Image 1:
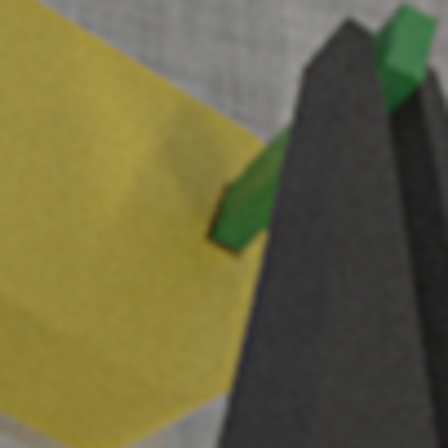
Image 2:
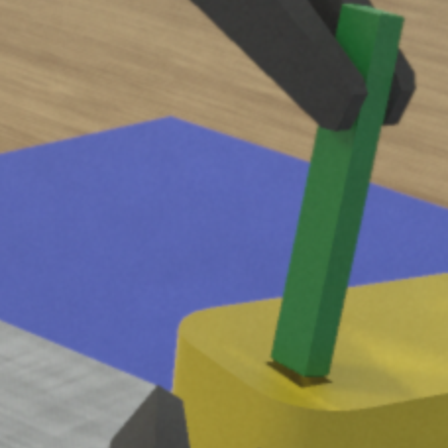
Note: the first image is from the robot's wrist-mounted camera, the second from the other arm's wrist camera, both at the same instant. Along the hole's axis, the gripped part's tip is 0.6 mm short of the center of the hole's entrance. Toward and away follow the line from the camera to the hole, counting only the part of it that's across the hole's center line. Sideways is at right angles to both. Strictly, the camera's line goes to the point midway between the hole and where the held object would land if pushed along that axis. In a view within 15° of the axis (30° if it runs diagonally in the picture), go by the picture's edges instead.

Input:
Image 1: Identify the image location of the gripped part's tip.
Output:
(235, 218)
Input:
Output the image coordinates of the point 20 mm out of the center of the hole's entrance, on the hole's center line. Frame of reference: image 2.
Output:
(317, 222)
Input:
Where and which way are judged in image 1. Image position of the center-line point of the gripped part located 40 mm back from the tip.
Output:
(389, 64)
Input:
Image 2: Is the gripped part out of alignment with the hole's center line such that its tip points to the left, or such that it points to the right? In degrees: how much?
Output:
left, 4°
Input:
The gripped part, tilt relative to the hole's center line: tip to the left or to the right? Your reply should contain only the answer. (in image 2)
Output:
left
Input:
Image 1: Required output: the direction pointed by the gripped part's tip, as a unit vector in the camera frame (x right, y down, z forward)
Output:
[-0.39, 0.51, 0.77]
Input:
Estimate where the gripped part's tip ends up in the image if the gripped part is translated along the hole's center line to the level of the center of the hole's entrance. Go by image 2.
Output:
(298, 372)
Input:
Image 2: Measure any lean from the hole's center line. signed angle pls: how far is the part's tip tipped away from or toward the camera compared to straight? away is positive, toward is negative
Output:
-8°
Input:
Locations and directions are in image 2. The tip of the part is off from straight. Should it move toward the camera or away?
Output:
away
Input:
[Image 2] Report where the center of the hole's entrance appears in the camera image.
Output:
(298, 372)
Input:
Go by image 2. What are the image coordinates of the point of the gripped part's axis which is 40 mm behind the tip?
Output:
(364, 53)
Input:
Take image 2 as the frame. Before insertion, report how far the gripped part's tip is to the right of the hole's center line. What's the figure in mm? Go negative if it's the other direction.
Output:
0.0
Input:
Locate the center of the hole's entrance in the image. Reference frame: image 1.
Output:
(232, 220)
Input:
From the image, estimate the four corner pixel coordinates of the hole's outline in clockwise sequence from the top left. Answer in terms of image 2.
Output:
(263, 362), (295, 357), (333, 382), (301, 388)
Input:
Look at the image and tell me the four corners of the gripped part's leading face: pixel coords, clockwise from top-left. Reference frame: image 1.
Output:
(229, 183), (259, 198), (241, 252), (210, 238)
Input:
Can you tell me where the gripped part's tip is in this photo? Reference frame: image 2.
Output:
(298, 368)
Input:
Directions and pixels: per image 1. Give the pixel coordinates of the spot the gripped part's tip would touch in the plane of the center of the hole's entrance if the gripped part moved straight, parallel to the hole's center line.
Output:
(232, 220)
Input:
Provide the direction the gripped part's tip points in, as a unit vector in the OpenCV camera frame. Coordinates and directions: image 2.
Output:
[-0.18, 0.96, 0.22]
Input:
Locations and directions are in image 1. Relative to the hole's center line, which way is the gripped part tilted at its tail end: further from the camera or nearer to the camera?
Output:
nearer
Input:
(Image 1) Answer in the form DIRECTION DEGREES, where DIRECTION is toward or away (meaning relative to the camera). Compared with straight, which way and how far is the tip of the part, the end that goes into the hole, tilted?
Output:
away 8
